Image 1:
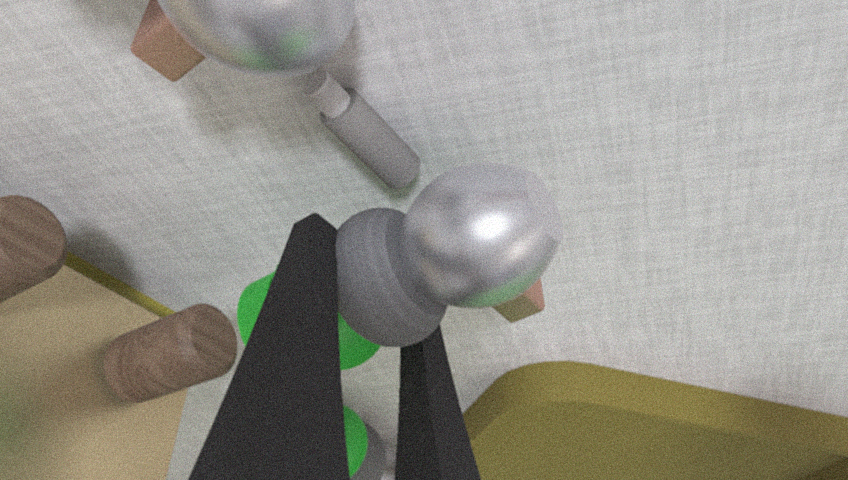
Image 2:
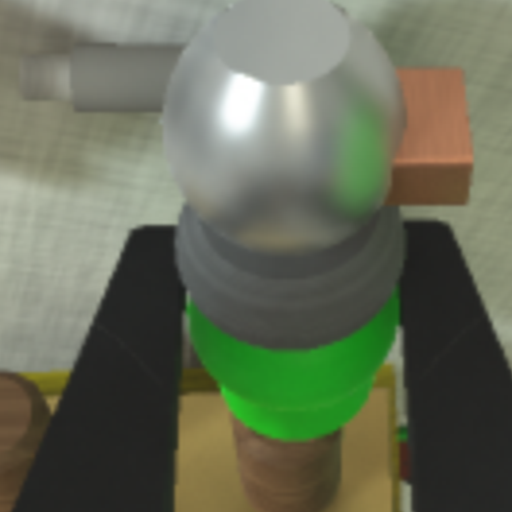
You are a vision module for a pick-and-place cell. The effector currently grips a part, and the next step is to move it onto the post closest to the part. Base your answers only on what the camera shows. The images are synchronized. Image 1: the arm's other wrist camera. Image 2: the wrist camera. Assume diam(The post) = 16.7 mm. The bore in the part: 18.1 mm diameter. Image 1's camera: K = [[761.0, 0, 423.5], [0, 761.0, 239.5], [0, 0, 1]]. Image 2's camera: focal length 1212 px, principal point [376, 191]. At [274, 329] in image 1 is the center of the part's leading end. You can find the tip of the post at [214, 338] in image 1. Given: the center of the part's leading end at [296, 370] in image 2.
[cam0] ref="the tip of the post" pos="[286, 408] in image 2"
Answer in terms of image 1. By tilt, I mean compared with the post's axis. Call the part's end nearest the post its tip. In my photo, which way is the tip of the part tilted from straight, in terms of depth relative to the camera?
Toward the camera

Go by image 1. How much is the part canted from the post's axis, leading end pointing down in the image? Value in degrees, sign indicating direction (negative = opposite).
4

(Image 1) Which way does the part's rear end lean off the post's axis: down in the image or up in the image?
up

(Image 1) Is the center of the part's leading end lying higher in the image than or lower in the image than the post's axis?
lower
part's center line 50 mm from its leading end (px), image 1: [480, 235]
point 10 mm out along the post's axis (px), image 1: [247, 326]
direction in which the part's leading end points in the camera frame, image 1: [-0.82, 0.38, 0.43]
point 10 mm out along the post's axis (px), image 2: [284, 379]
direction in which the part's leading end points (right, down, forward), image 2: [-0.03, 0.63, 0.78]
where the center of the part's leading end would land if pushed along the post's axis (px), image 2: [299, 419]
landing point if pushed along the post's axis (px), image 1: [219, 348]
